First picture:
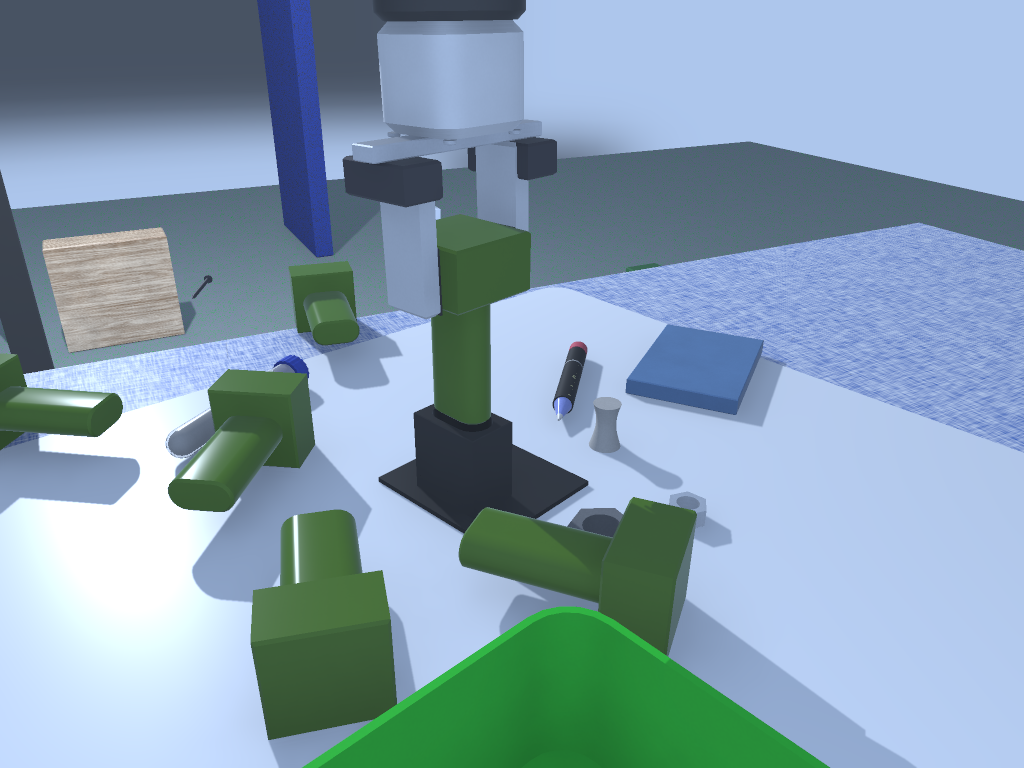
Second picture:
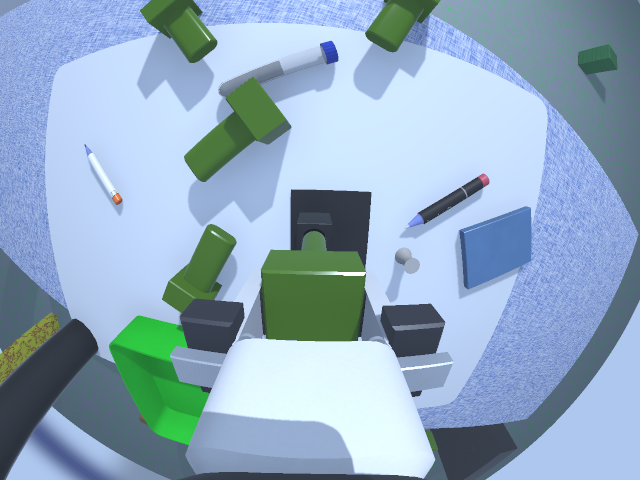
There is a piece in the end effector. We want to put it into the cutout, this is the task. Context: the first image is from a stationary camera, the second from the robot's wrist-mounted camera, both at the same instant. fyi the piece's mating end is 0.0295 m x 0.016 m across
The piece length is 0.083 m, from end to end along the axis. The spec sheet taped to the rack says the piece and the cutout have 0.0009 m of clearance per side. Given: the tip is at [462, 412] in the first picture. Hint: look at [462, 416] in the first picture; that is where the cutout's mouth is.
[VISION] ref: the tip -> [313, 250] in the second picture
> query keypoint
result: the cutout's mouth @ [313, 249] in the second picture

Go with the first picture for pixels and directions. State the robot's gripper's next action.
It's lined up and straight, so guide it straight in.
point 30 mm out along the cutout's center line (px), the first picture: [461, 356]
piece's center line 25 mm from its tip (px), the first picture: [461, 361]
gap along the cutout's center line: 0.2 cm
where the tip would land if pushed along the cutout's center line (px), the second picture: [313, 249]
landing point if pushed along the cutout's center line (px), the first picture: [462, 416]
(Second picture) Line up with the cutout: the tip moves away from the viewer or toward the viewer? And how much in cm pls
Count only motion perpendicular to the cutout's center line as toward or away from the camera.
0.0 cm
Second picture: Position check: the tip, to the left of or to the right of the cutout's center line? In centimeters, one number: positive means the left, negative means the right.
0.0
